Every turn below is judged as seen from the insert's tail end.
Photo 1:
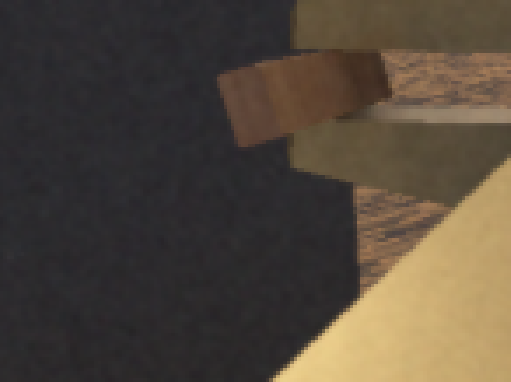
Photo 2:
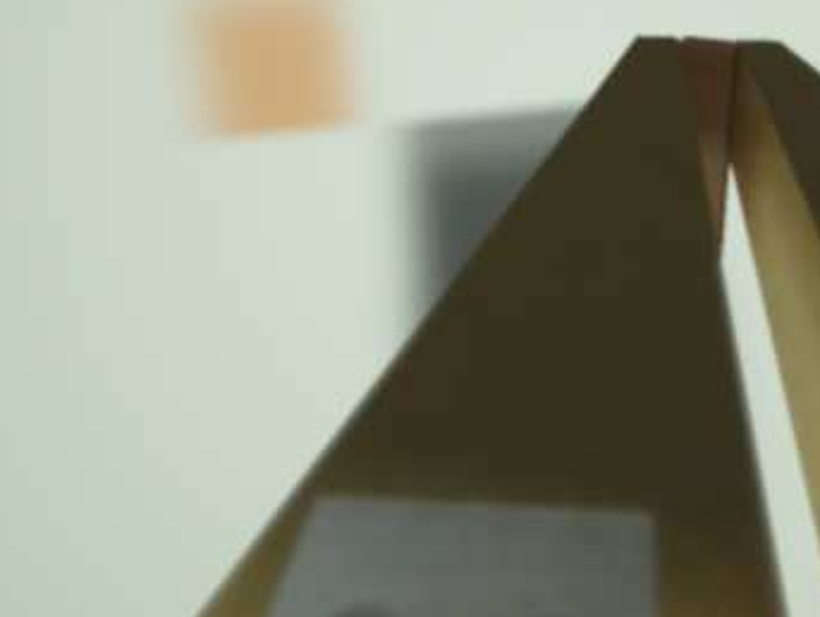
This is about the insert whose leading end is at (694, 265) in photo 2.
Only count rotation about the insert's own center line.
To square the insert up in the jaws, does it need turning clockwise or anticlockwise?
anticlockwise

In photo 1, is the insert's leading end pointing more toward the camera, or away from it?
toward
